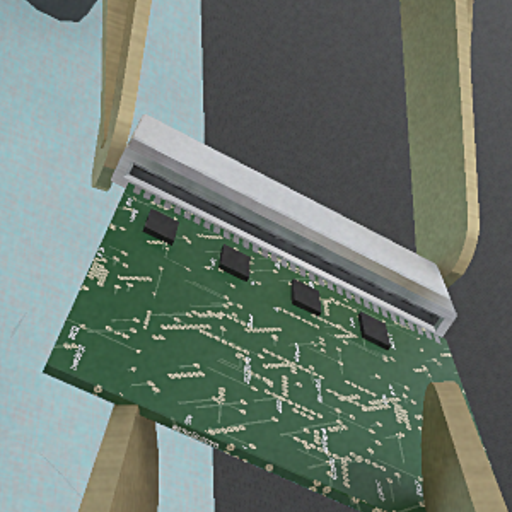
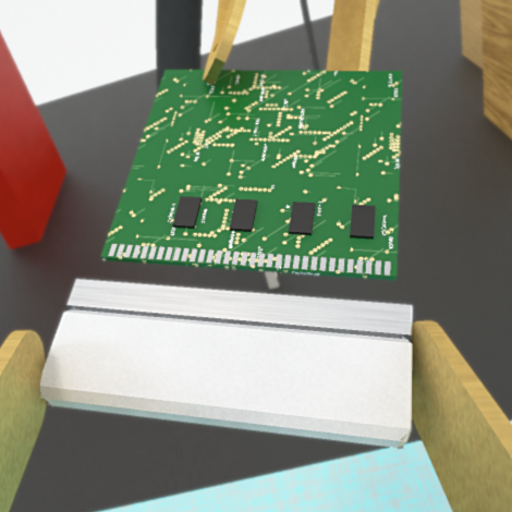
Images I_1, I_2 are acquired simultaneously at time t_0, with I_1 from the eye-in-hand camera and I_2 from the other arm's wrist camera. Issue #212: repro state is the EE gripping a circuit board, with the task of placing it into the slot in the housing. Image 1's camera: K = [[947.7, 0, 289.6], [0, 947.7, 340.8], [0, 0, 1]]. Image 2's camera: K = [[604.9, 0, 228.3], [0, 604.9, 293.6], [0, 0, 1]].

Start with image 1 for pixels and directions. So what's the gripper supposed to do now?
It's lined up and straight, so guide it straight in.
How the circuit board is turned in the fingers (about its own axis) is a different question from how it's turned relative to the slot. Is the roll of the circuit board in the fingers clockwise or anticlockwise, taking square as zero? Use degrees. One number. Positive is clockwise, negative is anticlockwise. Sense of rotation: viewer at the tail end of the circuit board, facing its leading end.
29
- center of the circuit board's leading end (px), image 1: (292, 267)
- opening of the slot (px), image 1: (290, 250)
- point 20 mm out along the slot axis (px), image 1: (291, 291)
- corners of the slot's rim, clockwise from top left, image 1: (136, 167), (436, 317), (431, 326), (132, 177)
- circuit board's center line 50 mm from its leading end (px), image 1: (297, 401)
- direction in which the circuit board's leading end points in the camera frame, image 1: [-0.01, -0.45, 0.89]
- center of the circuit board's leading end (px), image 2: (242, 268)
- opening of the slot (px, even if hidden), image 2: (236, 300)
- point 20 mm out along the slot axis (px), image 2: (250, 230)
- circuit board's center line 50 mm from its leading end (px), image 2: (270, 118)
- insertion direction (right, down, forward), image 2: [-0.17, 0.84, -0.52]
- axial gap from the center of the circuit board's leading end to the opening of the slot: 8.7 mm
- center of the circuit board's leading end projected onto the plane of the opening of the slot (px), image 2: (235, 300)
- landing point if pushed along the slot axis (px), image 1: (291, 250)
